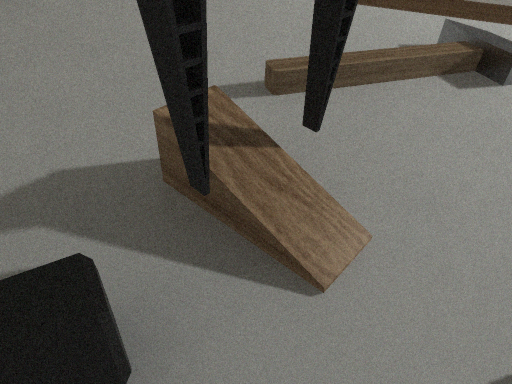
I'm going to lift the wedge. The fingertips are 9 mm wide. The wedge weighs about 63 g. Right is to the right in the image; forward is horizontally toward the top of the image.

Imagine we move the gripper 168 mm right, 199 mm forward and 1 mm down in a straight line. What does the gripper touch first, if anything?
Nothing
